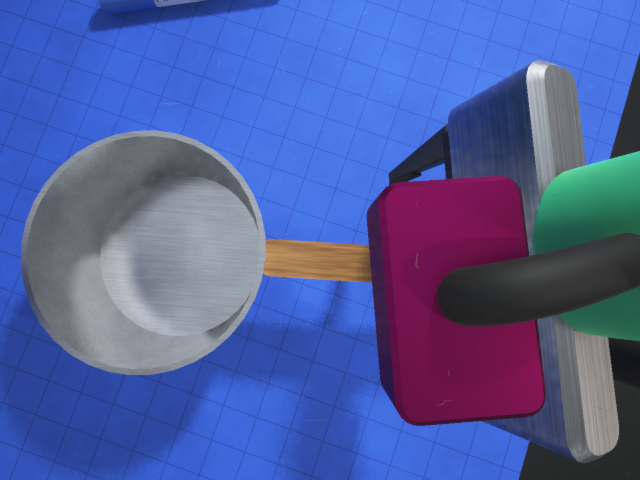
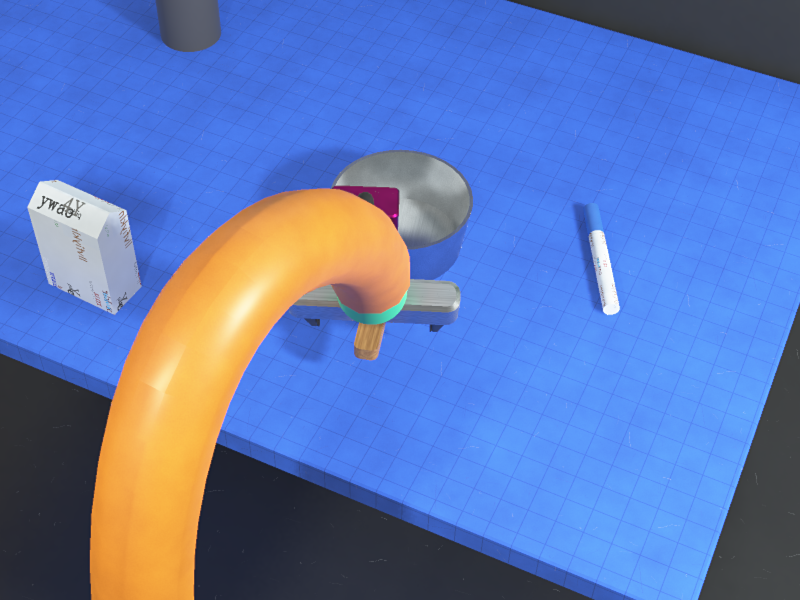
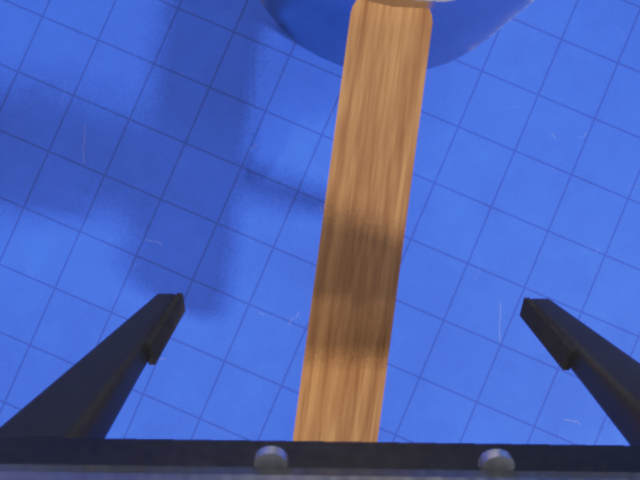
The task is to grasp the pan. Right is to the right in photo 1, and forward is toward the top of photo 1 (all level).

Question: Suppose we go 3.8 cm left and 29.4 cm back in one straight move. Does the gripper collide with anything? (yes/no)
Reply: yes
